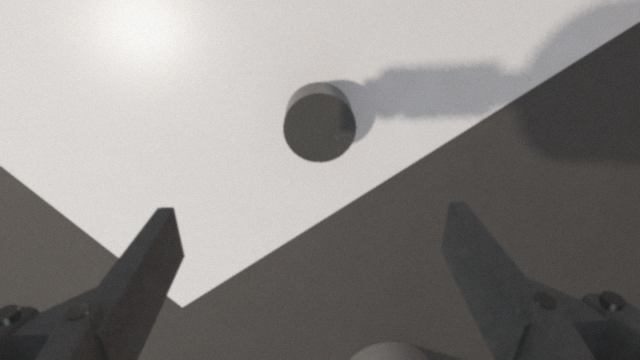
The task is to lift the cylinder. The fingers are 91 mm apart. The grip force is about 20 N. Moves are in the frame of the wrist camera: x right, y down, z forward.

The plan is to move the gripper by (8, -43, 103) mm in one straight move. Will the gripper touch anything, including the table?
No

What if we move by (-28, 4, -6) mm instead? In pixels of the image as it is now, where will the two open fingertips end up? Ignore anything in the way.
(85, 248) and (365, 243)

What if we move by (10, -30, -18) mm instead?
(189, 139) and (496, 135)

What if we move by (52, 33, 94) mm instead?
(326, 267) and (478, 263)

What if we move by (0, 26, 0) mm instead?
(179, 308) and (444, 302)
